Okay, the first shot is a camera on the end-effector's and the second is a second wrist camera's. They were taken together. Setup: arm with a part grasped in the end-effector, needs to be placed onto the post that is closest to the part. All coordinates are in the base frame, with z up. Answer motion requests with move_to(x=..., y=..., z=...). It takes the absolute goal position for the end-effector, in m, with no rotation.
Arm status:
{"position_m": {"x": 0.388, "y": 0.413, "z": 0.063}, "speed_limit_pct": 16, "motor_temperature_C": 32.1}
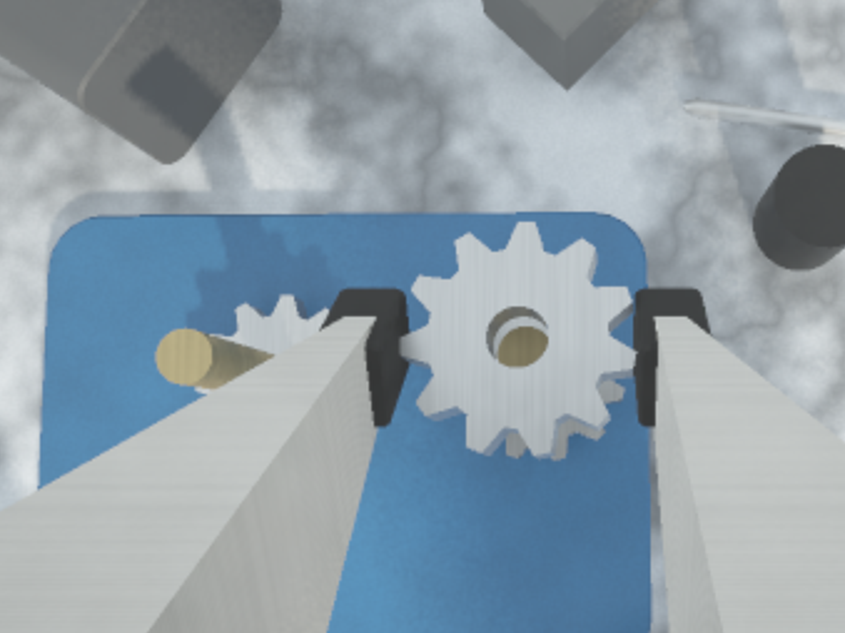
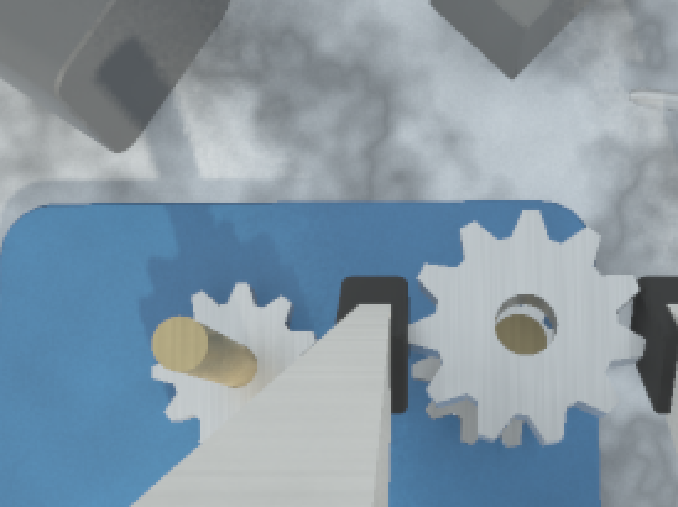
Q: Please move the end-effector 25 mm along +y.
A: move_to(x=0.388, y=0.438, z=0.063)
